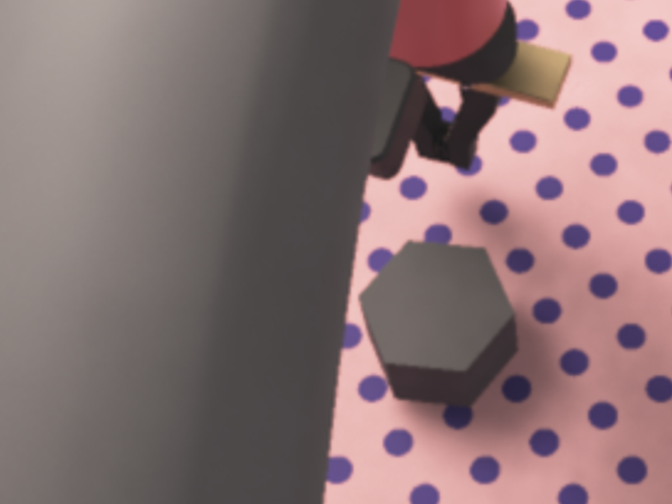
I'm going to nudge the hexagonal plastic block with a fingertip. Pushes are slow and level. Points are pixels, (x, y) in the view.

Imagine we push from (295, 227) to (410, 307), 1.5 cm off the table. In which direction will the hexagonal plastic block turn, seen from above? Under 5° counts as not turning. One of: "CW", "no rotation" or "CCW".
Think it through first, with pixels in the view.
In the view, it goes mostly right.
The center of mass is at (439, 323).
The push's line passes through the center of mass.
Pushing right, through the center of mass, slides it with almost no turn.
Answer: no rotation
